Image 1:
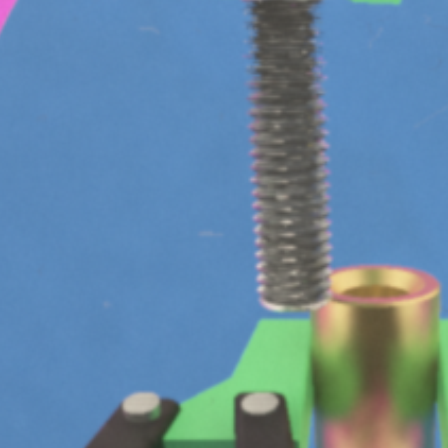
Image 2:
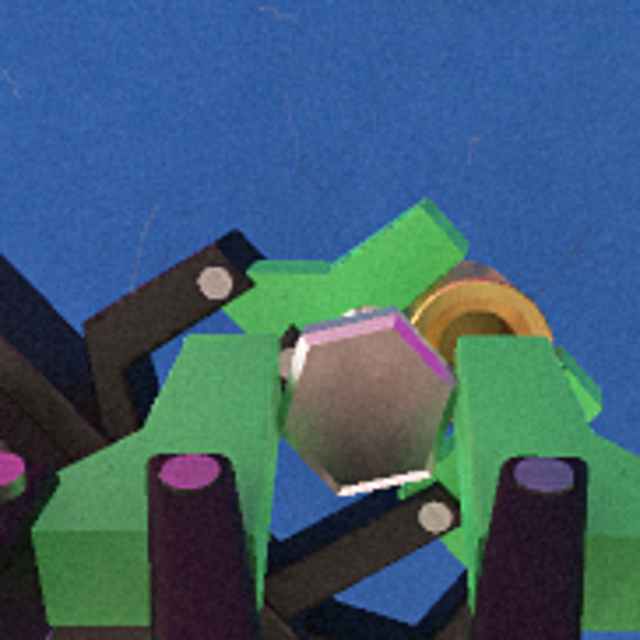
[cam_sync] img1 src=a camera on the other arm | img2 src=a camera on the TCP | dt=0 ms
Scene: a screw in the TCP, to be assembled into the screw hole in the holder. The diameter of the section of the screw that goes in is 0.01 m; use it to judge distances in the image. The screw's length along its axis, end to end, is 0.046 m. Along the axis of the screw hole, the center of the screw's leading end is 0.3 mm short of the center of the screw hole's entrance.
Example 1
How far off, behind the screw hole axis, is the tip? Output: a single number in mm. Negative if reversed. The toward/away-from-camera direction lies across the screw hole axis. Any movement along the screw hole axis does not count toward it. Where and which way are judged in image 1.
-8.9
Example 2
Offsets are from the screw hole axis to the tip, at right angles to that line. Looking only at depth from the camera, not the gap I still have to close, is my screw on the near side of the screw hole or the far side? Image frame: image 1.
It's on the near side.
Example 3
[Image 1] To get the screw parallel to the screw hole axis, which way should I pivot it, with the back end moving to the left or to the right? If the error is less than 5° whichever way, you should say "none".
none
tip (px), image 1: (295, 301)
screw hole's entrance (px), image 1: (375, 282)
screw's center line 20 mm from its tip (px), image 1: (289, 146)
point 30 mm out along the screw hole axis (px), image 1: (375, 60)
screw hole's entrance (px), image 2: (479, 353)
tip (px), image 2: (368, 343)
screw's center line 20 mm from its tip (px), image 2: (367, 366)
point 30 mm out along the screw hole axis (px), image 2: (503, 393)
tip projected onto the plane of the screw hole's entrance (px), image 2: (368, 343)
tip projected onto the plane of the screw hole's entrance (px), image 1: (296, 303)
